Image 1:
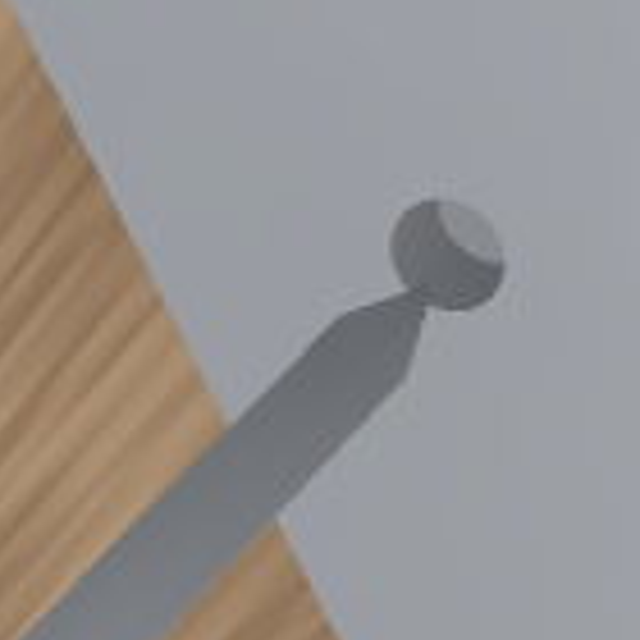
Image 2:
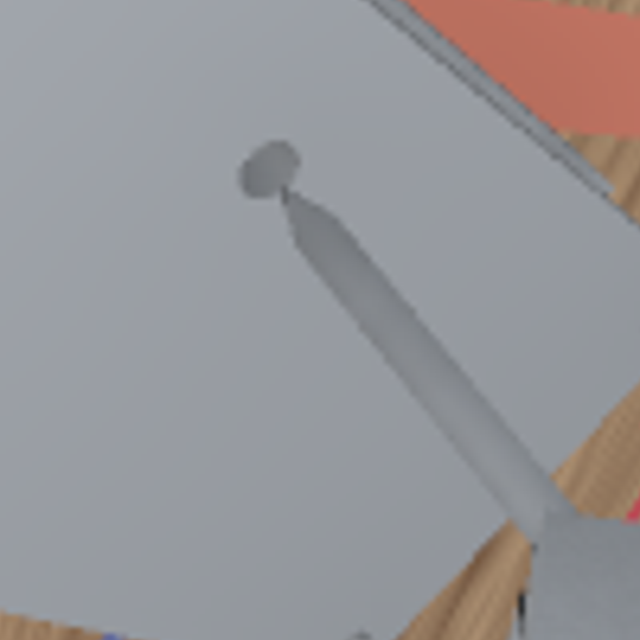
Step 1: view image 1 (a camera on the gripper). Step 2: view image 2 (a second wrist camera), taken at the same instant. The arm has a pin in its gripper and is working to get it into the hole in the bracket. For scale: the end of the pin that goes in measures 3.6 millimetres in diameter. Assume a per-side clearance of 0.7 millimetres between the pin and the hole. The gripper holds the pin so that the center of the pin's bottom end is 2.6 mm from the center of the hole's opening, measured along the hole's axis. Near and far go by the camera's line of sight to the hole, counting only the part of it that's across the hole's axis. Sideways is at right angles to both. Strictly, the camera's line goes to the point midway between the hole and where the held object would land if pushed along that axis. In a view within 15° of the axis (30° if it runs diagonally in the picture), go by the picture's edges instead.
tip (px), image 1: x=426, y=291
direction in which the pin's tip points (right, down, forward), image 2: [-0.54, -0.71, 0.45]
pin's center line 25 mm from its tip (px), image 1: x=130, y=598
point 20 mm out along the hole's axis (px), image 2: x=406, y=339
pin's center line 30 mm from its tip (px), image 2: x=500, y=460
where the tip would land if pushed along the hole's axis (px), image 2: x=265, y=168
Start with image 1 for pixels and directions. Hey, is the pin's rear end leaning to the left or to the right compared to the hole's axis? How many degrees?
0°
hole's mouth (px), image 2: x=269, y=170
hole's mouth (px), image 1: x=447, y=255
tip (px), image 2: x=281, y=189
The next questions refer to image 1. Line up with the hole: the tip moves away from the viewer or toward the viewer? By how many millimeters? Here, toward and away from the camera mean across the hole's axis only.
0 mm
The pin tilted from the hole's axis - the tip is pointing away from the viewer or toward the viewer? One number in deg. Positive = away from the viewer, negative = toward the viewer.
0
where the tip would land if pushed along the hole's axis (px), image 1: x=452, y=264
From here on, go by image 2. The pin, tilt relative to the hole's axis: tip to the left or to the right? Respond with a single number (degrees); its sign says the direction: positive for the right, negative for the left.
0
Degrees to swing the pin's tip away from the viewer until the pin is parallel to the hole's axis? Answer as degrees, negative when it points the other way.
0
